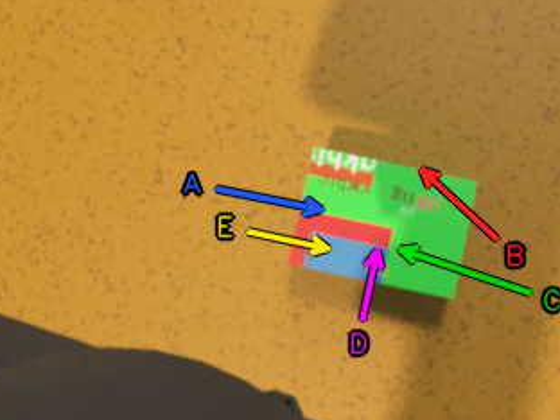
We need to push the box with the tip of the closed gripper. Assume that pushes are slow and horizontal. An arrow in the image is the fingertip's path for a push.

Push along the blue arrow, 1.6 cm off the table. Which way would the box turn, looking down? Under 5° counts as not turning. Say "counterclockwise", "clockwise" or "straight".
straight
